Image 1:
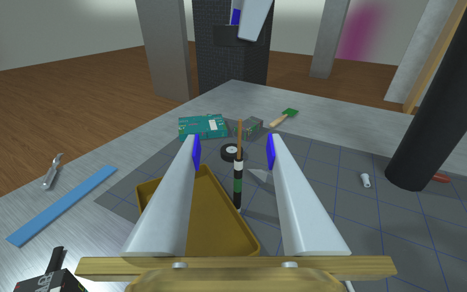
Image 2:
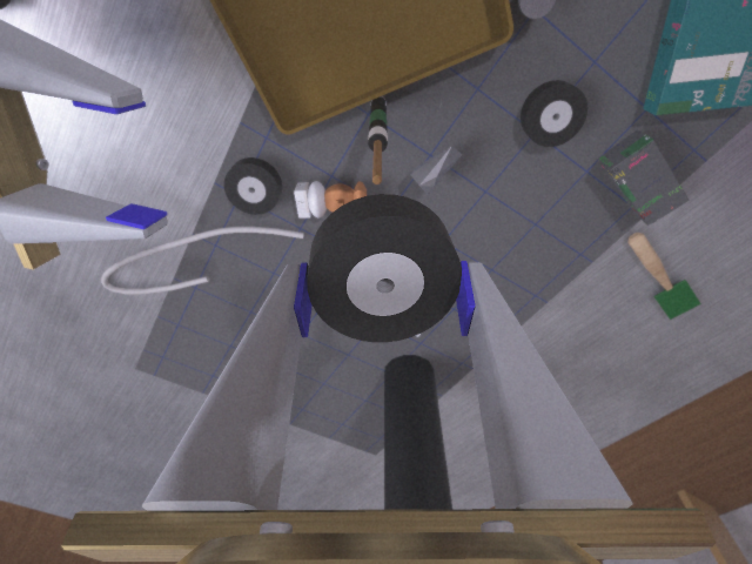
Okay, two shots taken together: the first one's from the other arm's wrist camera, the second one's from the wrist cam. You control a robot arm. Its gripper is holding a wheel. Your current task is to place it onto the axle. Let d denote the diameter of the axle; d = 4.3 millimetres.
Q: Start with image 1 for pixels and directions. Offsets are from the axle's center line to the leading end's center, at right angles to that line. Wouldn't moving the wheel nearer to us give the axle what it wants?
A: Yes
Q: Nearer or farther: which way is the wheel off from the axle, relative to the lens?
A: Farther
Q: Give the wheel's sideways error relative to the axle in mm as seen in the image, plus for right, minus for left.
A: -4 mm
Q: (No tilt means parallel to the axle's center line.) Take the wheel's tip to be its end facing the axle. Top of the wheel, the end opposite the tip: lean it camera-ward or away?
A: Camera-ward
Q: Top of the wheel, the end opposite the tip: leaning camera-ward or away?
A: Away
